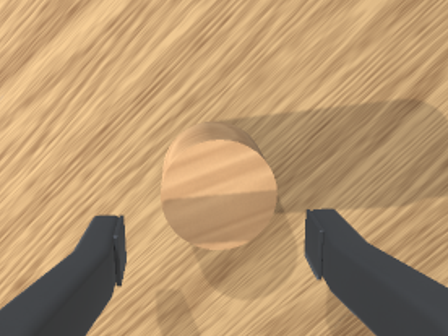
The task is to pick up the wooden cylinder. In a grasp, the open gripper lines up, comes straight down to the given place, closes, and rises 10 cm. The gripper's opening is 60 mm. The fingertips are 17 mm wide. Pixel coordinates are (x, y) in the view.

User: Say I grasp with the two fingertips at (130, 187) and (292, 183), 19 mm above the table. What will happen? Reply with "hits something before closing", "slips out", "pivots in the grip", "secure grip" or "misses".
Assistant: secure grip
